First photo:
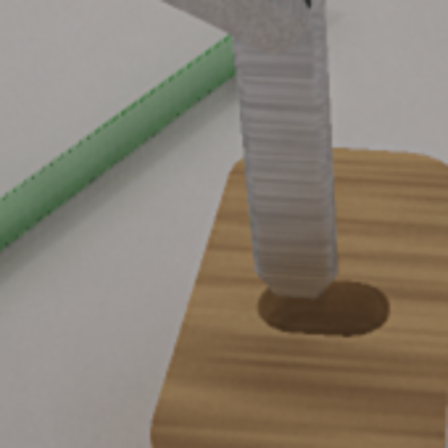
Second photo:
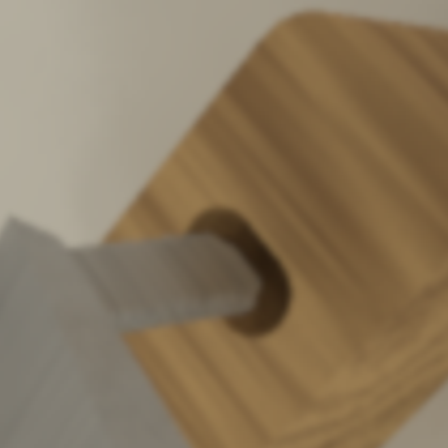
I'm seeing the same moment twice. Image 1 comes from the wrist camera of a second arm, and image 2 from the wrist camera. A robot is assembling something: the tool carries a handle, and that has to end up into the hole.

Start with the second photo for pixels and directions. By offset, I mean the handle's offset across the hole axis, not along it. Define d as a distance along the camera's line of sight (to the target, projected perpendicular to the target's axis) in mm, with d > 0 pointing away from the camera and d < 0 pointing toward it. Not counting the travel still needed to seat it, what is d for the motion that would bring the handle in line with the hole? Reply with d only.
5
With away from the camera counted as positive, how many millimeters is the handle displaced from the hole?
-5 mm
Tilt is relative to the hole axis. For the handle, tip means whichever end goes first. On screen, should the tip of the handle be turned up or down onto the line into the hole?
down
